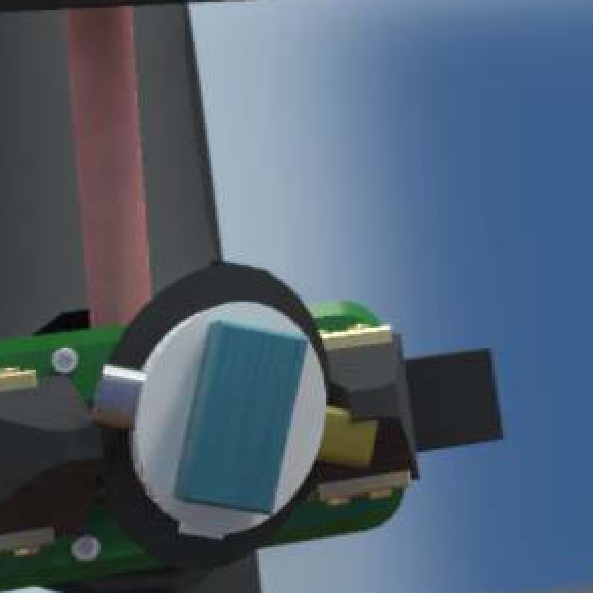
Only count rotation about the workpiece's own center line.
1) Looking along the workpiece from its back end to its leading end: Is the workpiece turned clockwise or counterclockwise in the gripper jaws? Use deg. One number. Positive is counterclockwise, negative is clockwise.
18
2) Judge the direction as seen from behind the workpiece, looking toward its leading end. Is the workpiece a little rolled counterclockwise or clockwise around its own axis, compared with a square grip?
counterclockwise
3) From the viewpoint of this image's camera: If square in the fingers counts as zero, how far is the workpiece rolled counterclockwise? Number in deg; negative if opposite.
-18
